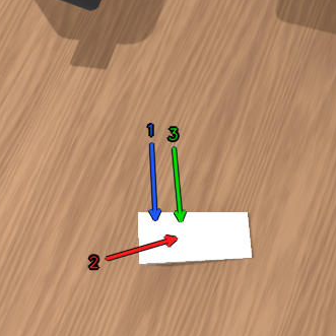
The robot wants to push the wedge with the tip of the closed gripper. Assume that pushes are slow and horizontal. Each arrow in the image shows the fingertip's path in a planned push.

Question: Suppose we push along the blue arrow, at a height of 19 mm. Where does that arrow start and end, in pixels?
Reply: From (151, 144) to (155, 218)

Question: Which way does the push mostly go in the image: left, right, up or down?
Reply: down

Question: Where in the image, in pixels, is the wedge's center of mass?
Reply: (182, 237)

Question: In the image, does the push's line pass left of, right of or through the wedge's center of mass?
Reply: Left of it

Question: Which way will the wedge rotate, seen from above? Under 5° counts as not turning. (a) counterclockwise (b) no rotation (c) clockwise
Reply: a
